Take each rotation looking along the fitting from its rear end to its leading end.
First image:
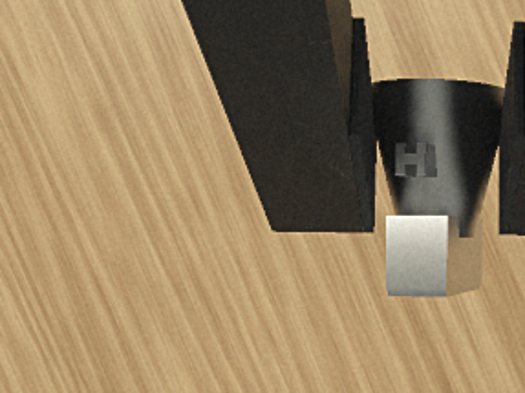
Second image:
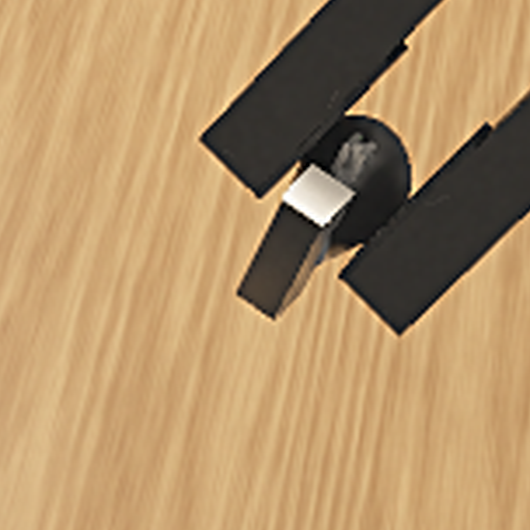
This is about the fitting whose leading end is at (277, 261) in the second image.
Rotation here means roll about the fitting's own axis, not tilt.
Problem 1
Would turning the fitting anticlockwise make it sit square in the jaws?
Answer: yes
